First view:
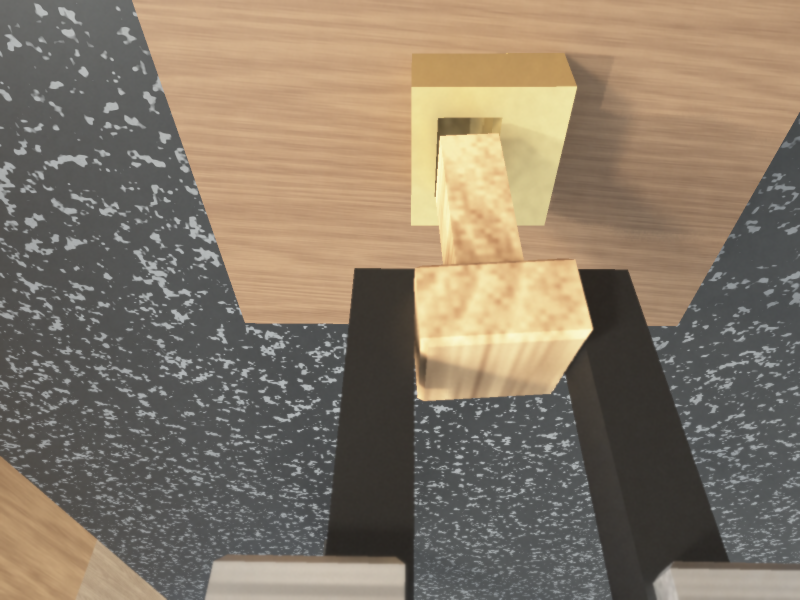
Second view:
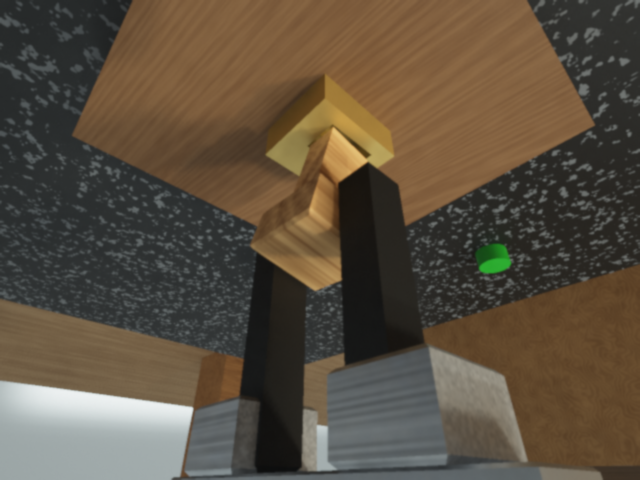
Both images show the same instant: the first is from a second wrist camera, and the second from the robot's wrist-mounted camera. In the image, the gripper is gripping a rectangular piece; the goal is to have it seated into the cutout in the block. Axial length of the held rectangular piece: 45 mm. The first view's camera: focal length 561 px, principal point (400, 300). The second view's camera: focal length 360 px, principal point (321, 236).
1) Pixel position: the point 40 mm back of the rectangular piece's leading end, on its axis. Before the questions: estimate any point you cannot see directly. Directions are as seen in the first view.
(492, 346)
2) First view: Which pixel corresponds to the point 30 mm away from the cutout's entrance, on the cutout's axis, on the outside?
(476, 263)
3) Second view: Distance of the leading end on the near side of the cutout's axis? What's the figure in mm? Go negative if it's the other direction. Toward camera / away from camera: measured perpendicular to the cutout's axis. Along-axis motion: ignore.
0.4
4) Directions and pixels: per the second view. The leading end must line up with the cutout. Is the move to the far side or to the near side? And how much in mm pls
far side, 0.4 mm
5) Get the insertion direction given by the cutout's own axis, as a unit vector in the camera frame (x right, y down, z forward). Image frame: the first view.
[0.02, -0.75, 0.66]
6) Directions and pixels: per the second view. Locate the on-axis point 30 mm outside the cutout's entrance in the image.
(342, 219)
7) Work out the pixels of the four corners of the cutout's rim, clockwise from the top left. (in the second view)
(307, 146), (332, 124), (371, 154), (346, 173)
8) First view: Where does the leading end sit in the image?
(465, 167)
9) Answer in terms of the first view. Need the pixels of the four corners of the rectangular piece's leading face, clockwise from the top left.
(440, 136), (498, 133), (486, 195), (435, 197)
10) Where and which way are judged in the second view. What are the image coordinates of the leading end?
(340, 154)
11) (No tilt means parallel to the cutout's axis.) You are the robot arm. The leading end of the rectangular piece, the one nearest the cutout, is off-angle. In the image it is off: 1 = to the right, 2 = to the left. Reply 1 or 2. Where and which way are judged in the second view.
1
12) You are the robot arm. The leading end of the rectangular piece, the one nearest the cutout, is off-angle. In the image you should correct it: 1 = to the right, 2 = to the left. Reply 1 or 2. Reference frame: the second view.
2
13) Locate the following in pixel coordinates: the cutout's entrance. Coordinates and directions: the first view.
(466, 159)
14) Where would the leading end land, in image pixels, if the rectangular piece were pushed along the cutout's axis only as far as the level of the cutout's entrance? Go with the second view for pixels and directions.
(340, 149)
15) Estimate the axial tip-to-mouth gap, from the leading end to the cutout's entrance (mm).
2.4 mm
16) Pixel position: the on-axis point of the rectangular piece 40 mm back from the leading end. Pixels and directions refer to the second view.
(316, 243)
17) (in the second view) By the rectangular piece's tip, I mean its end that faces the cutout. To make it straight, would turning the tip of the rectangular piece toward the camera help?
Yes
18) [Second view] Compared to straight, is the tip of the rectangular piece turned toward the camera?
No
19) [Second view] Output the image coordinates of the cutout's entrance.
(339, 150)
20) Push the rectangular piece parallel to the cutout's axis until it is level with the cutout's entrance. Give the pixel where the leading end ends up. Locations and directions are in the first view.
(464, 160)
